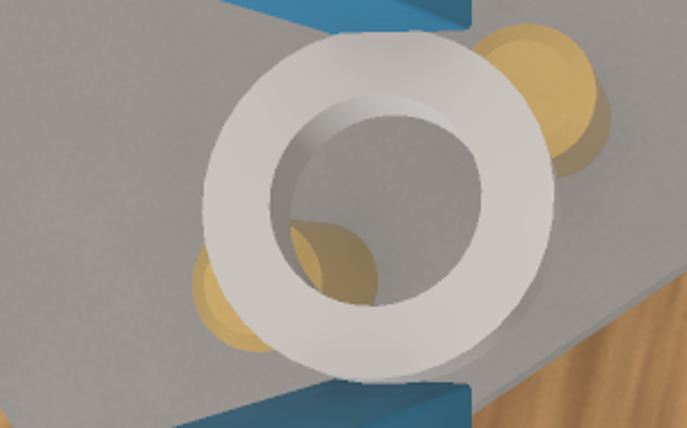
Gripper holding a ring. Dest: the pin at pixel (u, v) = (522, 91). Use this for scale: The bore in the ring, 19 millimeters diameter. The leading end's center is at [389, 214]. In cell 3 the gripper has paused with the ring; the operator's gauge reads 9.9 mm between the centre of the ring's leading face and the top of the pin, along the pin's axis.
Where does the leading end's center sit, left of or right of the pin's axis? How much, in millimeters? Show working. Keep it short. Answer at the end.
Leading end at [389, 214], pin at [522, 91]
Gap along the axis ≈ 9.9 mm
Pushed straight on, it lands at [410, 217]
Its miss has a component of 113.1 px left
Scale that way ≈ 10.04 px/mm
Offset = 113.1 / 10.04 = 11.3 mm
Answer: Left, 11.3 mm
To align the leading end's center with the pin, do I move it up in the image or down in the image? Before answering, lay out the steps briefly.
Leading end at [389, 214], pin at [522, 91]
Gap along the axis ≈ 9.9 mm
Pushed straight on, it lands at [410, 217]
Its miss has a component of 124.5 px down in the image
Scale that way ≈ 10.12 px/mm
Offset = 124.5 / 10.12 = 12.3 mm
Answer: Up
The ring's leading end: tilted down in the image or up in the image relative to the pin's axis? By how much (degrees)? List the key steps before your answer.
Leading end at [389, 214]
10 mm back along its center line: [366, 191]
If it were straight, that would be at [365, 210]
The difference has a component of 19.4 px up in the image
At about 11.66 px/mm, that's 19.4 / 11.66 = 1.7 mm
Its back end leans asin(1.7 / 10) = 10° that way, so its leading end points down in the image
Answer: Down, 10°
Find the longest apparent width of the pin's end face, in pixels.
104 px
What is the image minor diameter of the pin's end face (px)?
101 px
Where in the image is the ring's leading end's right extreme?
[560, 213]
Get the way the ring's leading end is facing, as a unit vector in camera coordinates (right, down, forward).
[0.19, 0.20, 0.96]
